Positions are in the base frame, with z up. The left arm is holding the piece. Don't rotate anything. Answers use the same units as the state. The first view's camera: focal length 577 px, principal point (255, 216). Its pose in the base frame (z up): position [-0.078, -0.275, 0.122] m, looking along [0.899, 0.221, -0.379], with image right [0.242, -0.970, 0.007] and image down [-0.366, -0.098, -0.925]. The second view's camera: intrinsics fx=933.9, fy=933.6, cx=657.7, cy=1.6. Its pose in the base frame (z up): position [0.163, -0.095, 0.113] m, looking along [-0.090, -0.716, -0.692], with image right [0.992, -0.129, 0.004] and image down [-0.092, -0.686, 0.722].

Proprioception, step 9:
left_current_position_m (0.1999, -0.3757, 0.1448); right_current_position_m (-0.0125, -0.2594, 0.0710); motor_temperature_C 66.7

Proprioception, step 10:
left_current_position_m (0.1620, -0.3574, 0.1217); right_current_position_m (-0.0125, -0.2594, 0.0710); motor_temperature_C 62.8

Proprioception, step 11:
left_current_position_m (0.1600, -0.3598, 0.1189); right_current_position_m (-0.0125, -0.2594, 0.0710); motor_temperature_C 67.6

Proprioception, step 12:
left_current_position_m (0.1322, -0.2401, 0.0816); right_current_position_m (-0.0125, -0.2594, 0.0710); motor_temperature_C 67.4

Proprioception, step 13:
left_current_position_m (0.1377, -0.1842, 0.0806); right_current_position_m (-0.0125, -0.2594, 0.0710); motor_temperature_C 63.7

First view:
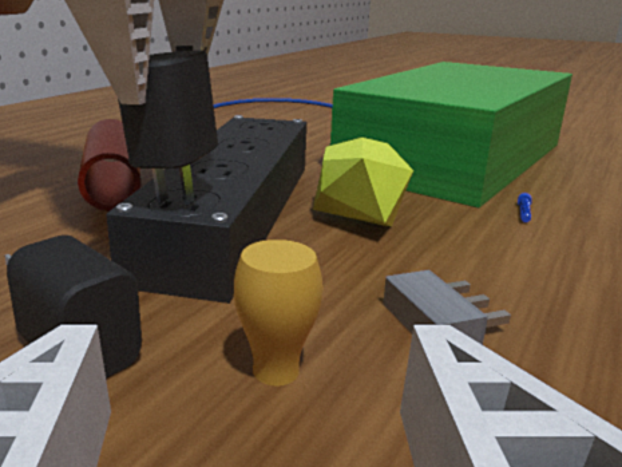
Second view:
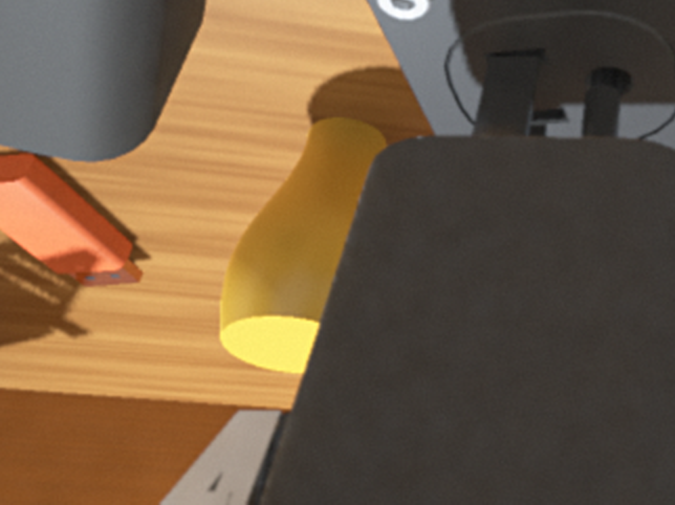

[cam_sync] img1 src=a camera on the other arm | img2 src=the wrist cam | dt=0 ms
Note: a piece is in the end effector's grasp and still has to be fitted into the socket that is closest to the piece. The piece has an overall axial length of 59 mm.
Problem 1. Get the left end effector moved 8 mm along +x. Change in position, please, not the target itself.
(0.0080, 0.0000, 0.0000)

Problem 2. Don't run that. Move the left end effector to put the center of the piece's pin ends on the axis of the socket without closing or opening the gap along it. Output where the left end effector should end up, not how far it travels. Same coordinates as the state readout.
(0.1384, -0.1850, 0.0806)

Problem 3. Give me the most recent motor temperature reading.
63.7 C
